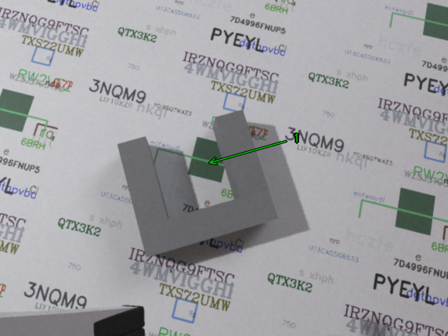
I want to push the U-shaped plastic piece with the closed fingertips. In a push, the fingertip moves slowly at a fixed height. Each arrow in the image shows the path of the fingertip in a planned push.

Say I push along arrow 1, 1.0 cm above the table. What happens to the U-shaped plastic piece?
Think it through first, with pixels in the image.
The push goes from [286, 141] to [209, 162].
In the image, it goes mostly left.
The center of mass is at [198, 192].
The push's line passes above the center of mass.
Pushing left, above the center of mass, turns it counterclockwise.
Answer: It slides, and turns counterclockwise by about 20° (seen from above).
